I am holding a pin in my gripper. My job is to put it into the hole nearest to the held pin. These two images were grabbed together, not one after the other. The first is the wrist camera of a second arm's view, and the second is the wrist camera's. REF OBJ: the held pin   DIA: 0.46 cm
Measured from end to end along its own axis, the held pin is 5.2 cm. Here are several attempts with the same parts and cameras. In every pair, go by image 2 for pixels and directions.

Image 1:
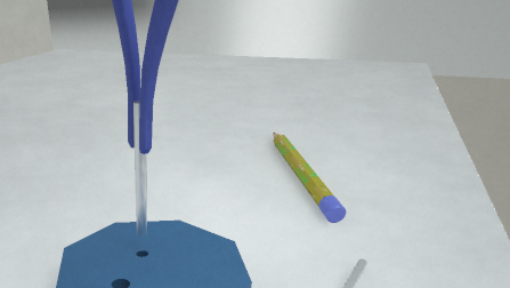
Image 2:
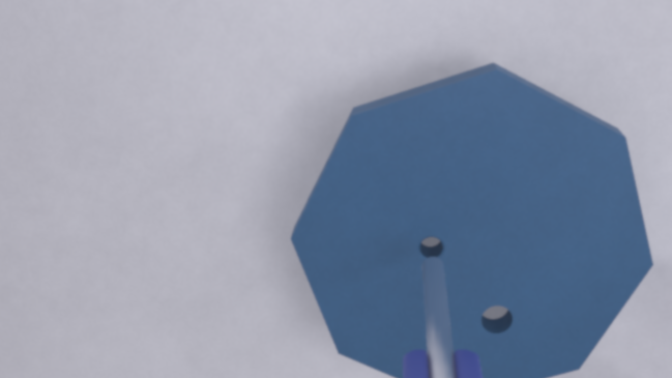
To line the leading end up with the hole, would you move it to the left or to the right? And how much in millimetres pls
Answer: 0.0 mm
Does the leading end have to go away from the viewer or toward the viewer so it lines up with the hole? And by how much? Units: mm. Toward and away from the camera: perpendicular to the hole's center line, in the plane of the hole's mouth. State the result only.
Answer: Away, 0.2 mm
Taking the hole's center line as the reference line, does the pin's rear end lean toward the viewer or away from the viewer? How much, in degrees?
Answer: 0 deg
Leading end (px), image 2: [432, 266]
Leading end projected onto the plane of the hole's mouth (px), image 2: [431, 247]

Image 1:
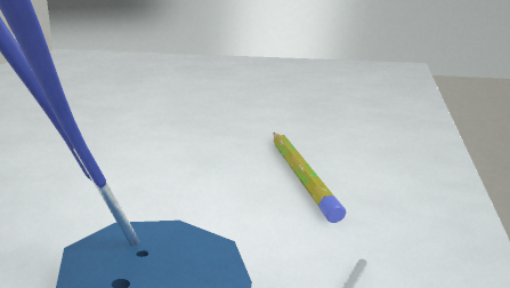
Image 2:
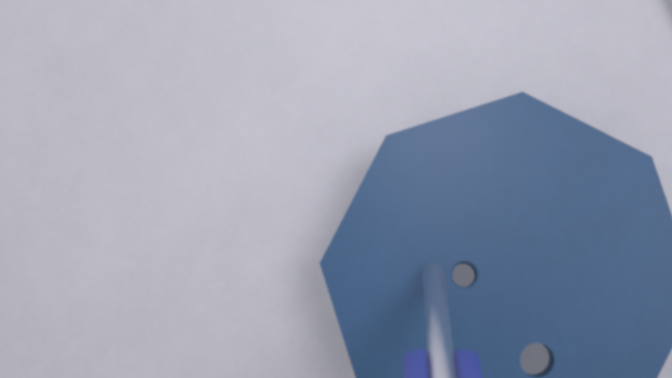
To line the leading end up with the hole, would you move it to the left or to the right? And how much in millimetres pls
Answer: Right, 6.9 mm
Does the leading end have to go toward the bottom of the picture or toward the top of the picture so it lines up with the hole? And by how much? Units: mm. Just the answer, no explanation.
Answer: Down, 0.3 mm
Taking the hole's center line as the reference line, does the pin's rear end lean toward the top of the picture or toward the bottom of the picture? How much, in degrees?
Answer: Down, 25 deg
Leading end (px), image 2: [432, 273]
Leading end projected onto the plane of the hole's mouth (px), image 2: [432, 273]

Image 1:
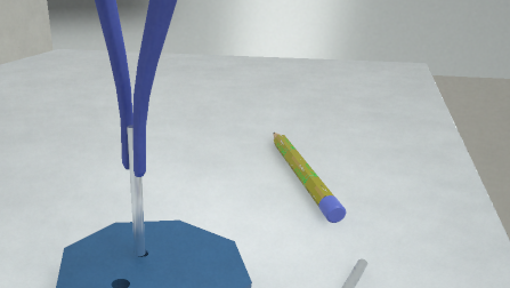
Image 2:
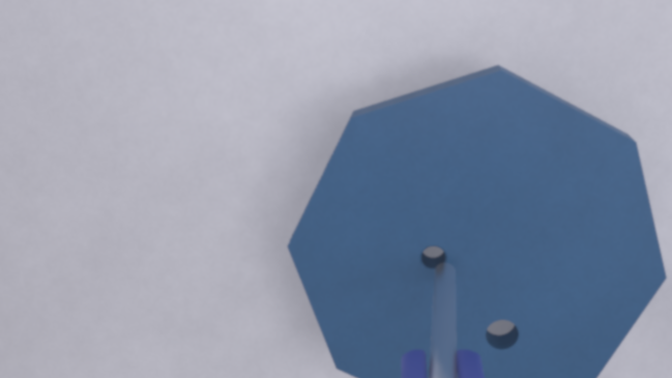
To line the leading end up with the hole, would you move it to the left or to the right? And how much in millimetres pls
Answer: Left, 2.3 mm
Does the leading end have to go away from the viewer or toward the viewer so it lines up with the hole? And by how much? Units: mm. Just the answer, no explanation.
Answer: Toward, 2.6 mm
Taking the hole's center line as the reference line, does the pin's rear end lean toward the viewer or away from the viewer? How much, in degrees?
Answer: 0 deg
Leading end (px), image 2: [444, 272]
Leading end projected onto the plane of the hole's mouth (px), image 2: [444, 268]

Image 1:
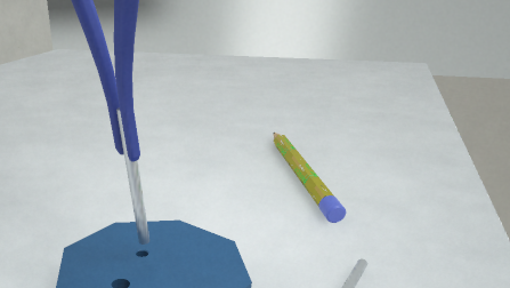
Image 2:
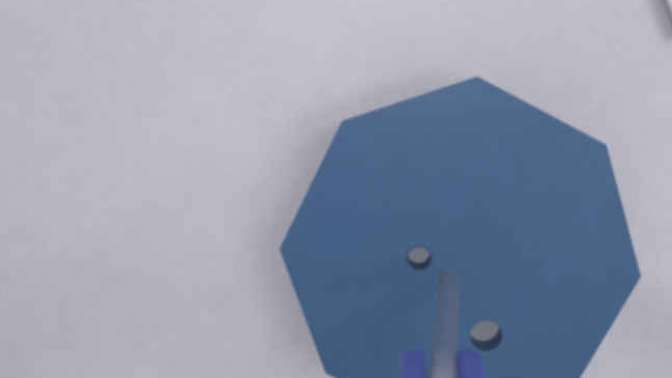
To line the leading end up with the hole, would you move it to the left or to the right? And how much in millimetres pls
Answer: Left, 6.2 mm
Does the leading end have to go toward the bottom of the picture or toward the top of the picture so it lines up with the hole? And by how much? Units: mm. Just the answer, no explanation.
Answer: Up, 2.1 mm
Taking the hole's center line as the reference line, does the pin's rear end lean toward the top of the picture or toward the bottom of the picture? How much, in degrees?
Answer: Down, 5 deg
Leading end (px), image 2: [448, 279]
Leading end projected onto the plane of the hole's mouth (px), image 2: [446, 268]
